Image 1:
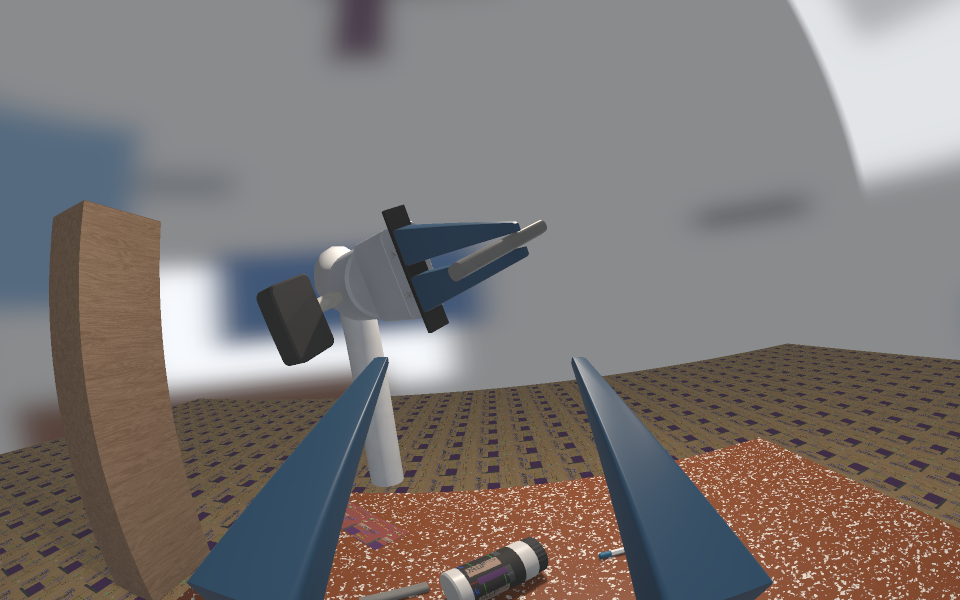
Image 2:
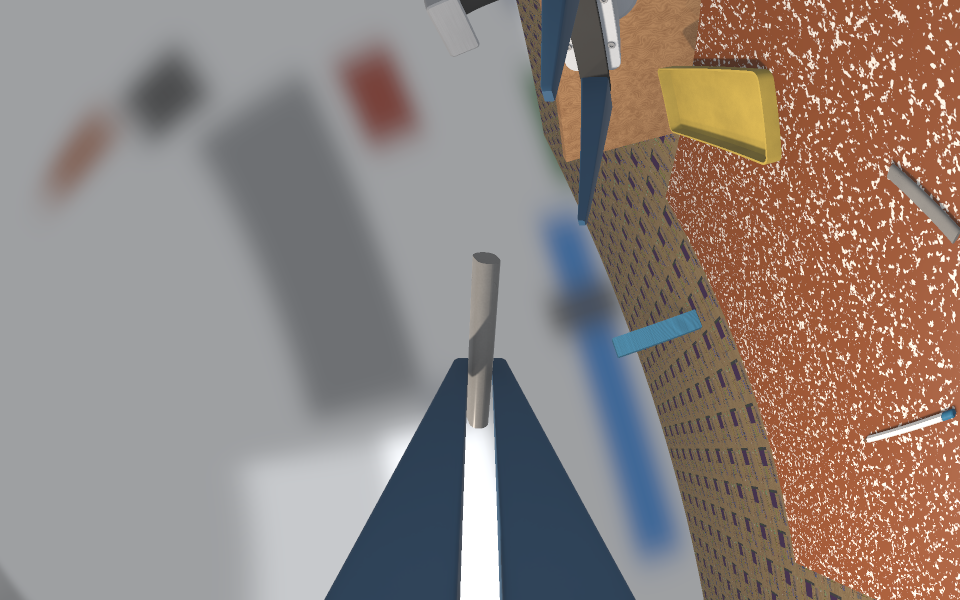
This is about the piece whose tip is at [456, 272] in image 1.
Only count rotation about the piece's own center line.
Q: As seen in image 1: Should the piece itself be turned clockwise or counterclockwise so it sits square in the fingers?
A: Clockwise
